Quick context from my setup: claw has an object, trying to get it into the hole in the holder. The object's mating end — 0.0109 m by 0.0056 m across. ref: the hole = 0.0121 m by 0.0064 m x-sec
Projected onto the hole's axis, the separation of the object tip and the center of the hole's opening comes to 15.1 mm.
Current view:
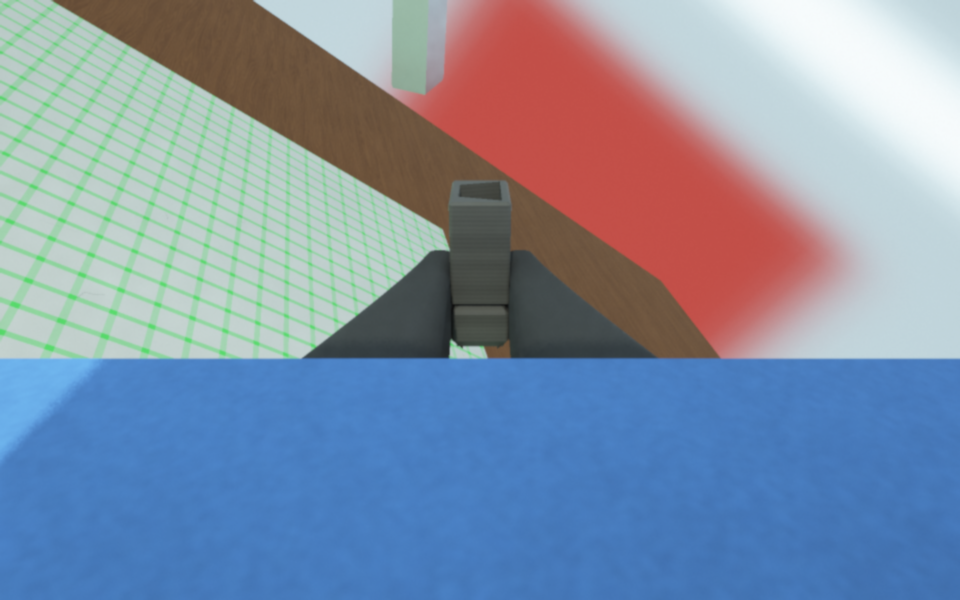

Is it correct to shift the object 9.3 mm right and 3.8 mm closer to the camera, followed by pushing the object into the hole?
Not yet. Swing the object's tail end 4° left and 7° farther from the camera, pivoting on its tip. Turn it 10° counterclockwise, as seen from its tail end. Then make that move, and push it straight in.

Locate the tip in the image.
(416, 85)

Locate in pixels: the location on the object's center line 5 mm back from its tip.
(417, 49)

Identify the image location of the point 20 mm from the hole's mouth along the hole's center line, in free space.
(480, 51)

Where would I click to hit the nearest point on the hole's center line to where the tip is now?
(480, 87)

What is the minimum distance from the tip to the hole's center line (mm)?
10.0 mm
